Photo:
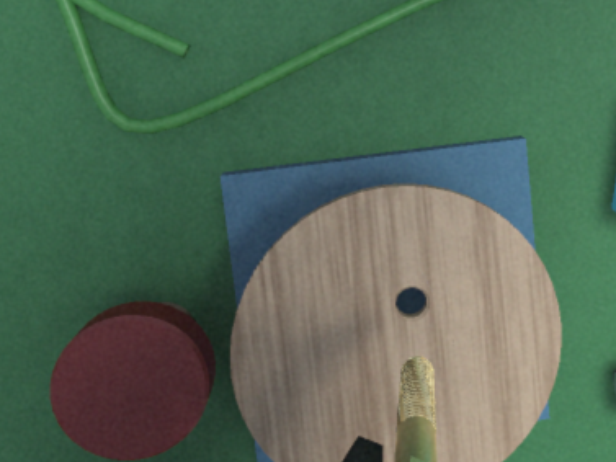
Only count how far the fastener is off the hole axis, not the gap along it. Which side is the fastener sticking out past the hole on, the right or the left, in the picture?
left
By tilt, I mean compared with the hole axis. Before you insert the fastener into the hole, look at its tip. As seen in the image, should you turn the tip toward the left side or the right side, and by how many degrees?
The left side, 5.9 degrees
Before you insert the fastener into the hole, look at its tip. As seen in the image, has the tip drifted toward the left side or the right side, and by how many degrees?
The right side, 5.9 degrees
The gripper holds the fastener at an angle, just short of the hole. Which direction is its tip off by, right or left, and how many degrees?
Right, 5.9 degrees
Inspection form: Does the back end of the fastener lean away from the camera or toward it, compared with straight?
The back end leans 5.6° toward the camera.
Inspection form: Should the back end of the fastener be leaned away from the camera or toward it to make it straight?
The back end should be leaned 5.6° away from the camera.
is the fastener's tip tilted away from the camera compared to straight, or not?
yes
